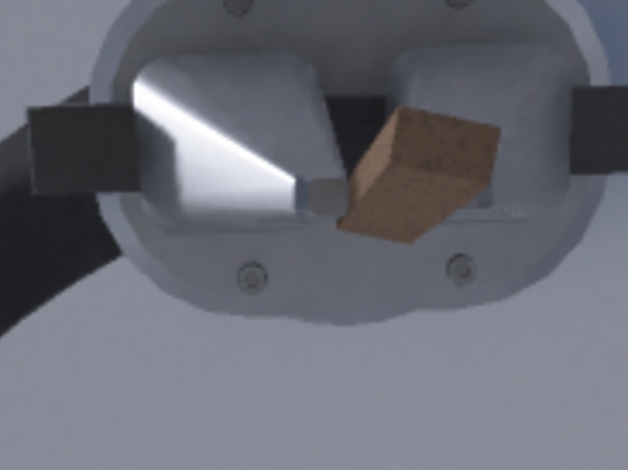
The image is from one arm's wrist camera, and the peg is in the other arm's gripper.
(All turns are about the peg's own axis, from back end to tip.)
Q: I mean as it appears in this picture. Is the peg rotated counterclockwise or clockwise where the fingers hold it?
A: clockwise
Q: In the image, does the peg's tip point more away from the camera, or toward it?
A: toward
